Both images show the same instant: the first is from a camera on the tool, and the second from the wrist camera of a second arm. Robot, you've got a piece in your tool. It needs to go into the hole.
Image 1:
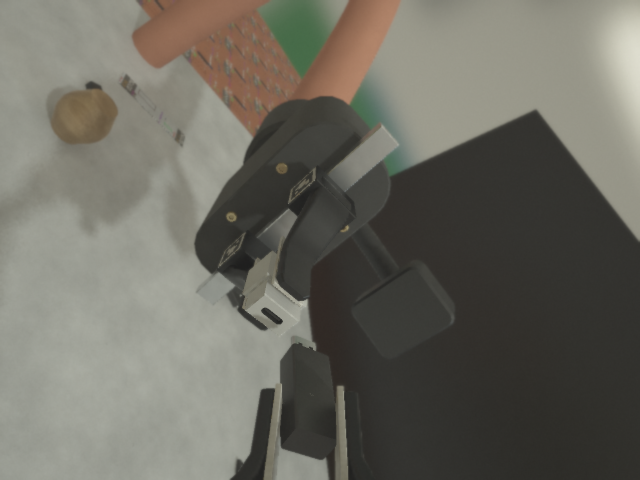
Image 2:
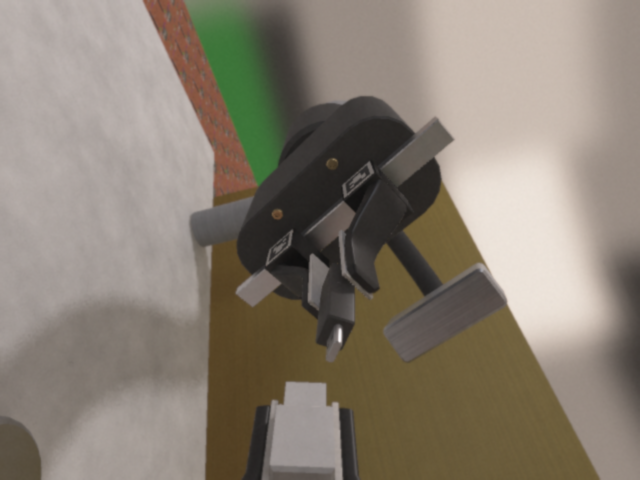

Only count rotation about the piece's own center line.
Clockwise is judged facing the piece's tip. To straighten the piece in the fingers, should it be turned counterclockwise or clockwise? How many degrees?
clockwise, 29°
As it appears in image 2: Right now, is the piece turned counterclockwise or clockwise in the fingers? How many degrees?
counterclockwise, 29°
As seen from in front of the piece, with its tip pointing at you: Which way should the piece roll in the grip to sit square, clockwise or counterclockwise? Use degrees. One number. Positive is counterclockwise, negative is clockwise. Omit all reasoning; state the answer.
-29
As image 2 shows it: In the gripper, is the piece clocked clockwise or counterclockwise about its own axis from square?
counterclockwise
